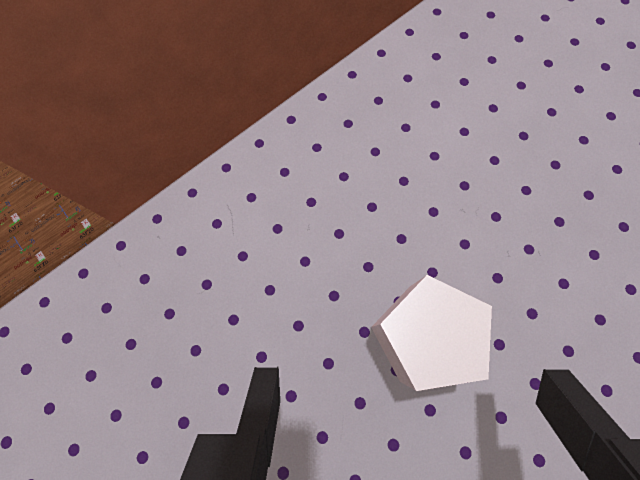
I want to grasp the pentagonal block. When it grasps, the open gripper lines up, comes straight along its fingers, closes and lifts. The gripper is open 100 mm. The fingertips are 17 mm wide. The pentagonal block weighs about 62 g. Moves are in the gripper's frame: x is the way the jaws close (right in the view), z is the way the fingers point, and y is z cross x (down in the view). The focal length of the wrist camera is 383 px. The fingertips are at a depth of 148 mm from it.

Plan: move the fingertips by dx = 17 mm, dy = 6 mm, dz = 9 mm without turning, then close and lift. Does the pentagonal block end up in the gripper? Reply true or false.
false
